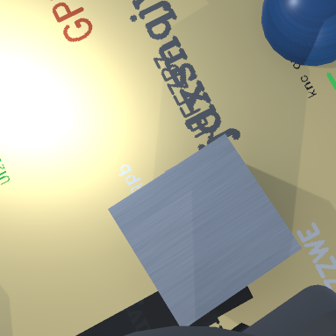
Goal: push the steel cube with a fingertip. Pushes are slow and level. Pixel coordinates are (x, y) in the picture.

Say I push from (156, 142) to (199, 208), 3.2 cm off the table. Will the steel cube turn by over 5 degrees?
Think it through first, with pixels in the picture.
In the picture, it goes mostly down.
The center of mass is at (213, 228).
The push's line passes through the center of mass.
Pushing down, through the center of mass, slides it with almost no turn.
Answer: No.
